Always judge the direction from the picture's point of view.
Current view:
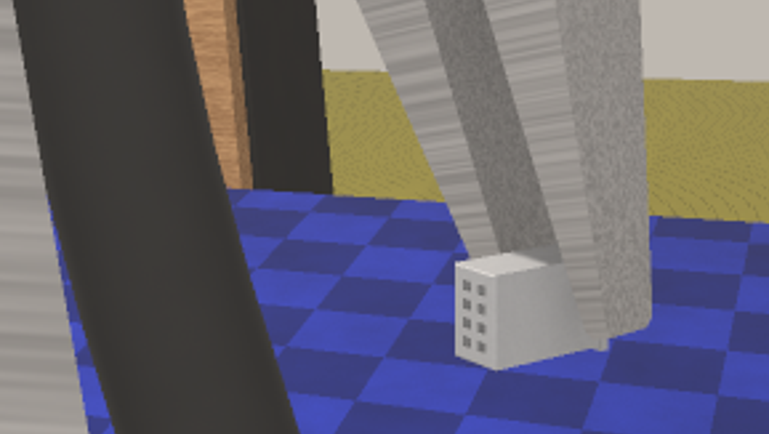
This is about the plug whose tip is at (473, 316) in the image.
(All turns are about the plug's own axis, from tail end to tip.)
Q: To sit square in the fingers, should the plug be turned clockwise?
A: no
